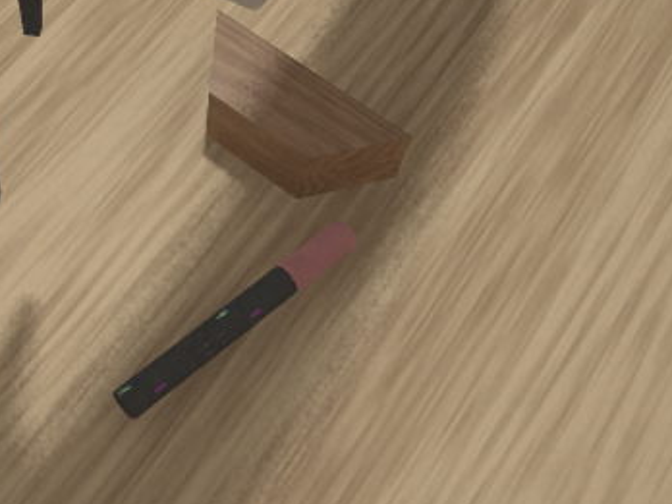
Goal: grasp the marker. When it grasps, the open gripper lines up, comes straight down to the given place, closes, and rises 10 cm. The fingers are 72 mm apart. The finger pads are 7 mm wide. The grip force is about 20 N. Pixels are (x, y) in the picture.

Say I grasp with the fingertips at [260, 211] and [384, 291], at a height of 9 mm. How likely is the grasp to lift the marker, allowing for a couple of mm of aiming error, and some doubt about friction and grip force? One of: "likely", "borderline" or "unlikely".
borderline
